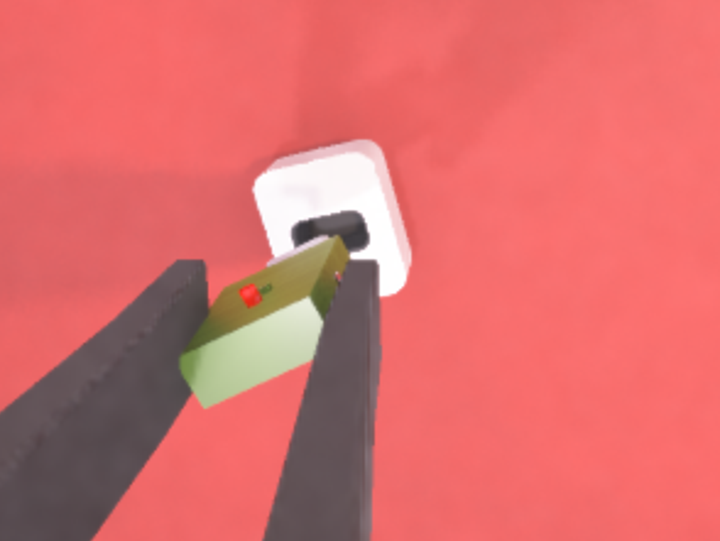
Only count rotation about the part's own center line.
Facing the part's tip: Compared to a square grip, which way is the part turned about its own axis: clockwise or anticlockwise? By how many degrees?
clockwise, 26°
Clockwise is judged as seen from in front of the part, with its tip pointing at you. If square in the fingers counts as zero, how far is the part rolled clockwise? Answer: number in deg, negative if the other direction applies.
+26
